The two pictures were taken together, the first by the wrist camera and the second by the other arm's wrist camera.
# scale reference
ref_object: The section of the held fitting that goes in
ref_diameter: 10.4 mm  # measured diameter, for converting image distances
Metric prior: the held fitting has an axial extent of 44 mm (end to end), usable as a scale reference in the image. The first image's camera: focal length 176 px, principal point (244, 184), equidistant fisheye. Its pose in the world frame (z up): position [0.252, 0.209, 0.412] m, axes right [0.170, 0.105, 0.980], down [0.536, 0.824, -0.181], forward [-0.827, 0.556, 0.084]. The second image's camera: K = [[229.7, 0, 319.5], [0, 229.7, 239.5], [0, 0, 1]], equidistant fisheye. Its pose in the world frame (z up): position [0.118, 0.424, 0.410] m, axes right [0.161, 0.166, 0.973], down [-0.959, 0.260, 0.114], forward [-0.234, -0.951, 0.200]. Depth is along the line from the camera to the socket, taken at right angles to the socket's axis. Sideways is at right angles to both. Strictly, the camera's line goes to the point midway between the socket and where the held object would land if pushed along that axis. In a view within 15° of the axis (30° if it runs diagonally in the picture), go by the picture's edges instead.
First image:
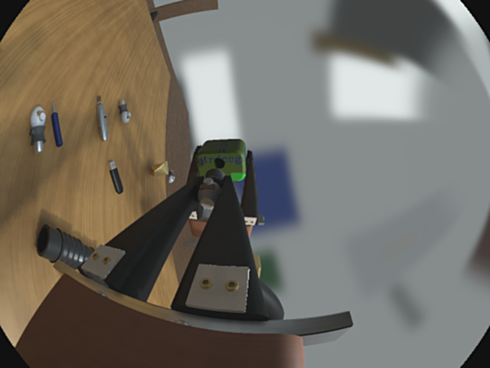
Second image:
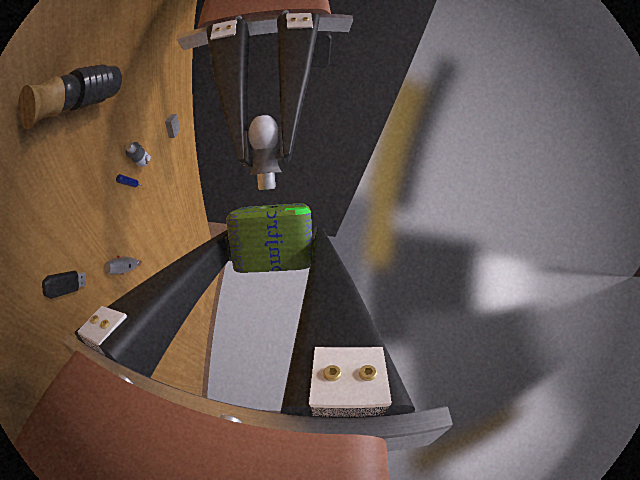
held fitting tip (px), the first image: (217, 172)
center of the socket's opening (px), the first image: (218, 163)
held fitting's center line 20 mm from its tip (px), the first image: (213, 184)
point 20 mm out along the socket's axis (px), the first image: (215, 174)
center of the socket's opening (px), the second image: (268, 207)
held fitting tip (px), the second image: (267, 189)
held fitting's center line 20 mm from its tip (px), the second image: (264, 155)
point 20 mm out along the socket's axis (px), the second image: (266, 174)
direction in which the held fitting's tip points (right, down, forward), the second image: [0.05, 0.96, 0.26]
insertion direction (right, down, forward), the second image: [0.03, 0.96, 0.27]
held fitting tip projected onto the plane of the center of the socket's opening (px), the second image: (268, 207)
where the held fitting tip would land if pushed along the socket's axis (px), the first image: (219, 166)
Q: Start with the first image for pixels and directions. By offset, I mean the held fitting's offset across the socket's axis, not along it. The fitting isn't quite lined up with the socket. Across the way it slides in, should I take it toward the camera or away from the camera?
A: toward
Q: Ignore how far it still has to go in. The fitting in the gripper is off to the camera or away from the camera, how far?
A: Away from the camera, 3.2 mm.
